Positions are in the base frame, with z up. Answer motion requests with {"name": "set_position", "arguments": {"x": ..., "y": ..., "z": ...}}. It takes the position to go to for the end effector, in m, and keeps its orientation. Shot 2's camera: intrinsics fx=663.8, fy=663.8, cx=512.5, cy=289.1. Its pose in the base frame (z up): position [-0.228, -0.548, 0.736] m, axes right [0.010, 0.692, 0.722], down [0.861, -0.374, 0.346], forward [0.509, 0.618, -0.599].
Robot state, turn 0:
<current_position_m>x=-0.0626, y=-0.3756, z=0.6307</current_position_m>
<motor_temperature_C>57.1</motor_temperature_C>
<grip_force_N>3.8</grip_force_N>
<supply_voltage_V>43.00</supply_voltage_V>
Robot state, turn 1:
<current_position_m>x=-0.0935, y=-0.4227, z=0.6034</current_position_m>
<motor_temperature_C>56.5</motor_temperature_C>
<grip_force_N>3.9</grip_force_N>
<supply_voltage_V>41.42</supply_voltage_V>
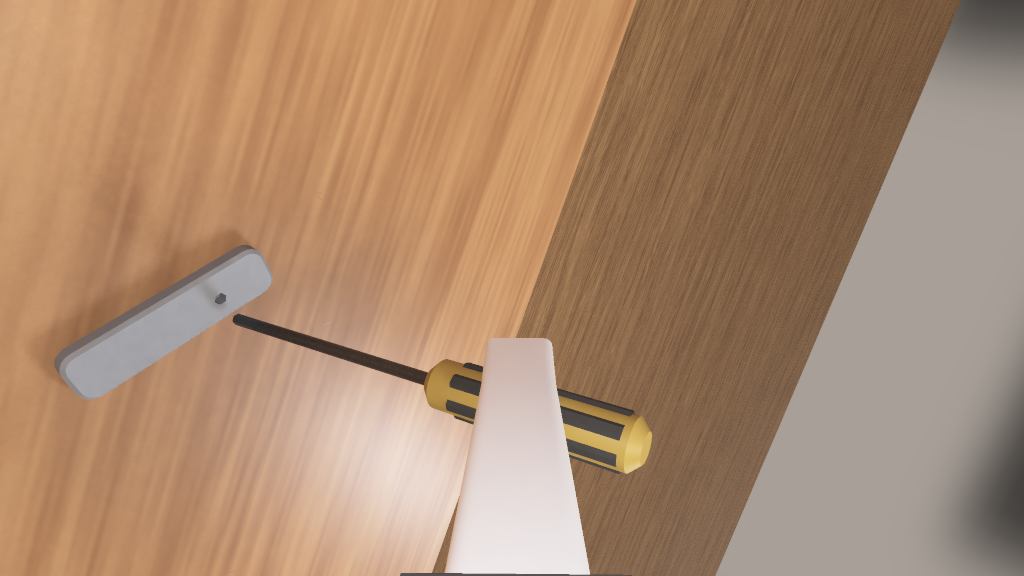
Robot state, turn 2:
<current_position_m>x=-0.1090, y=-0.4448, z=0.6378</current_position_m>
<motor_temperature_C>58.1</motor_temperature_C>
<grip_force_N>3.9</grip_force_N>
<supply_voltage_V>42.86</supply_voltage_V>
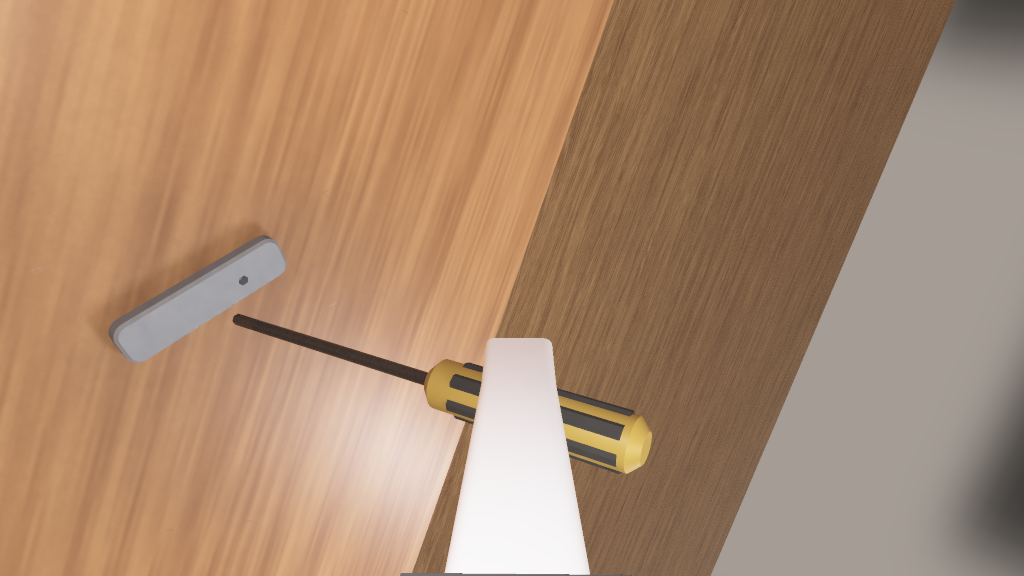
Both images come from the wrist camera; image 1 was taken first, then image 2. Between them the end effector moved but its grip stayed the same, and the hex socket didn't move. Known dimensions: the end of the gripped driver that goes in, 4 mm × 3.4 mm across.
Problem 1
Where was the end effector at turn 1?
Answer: x=-0.0935, y=-0.4227, z=0.6034

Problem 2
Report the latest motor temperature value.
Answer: 58.1 C

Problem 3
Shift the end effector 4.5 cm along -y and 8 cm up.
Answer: {"name": "set_position", "arguments": {"x": -0.1090, "y": -0.4898, "z": 0.7178}}
